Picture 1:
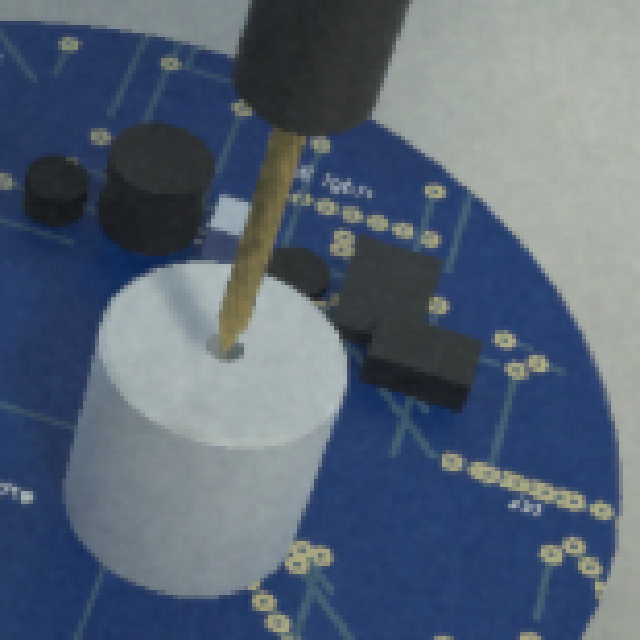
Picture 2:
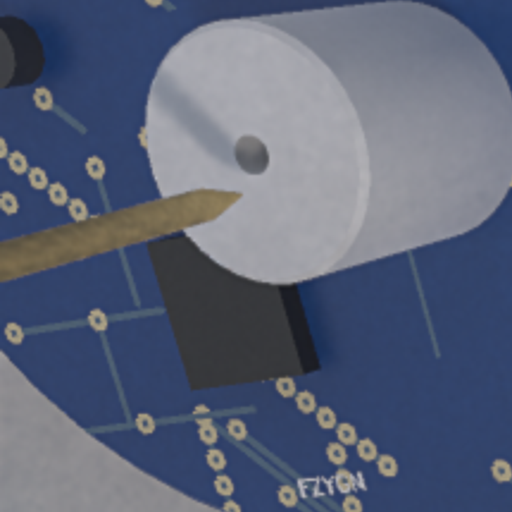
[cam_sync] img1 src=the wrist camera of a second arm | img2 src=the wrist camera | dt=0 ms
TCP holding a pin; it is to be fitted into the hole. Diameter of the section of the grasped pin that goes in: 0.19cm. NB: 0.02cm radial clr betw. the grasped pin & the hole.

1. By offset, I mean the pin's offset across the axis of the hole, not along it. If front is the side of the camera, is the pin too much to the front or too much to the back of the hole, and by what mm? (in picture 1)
Too much to the front, 2.1 mm.
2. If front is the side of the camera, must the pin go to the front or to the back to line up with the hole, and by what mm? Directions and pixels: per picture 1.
To the back, 2.1 mm.
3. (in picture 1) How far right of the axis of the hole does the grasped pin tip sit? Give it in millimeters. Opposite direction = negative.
0.0
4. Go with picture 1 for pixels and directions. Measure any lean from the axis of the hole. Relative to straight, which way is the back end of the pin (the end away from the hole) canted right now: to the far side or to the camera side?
Camera side
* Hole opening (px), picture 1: [224, 348]
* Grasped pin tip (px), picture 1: [224, 350]
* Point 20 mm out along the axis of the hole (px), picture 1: [294, 105]
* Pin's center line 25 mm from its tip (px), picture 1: [316, 44]
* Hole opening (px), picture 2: [251, 154]
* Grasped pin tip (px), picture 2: [240, 194]
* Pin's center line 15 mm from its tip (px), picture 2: [37, 251]
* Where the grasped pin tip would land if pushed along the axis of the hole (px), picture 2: [263, 189]
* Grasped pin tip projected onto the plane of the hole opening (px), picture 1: [218, 371]
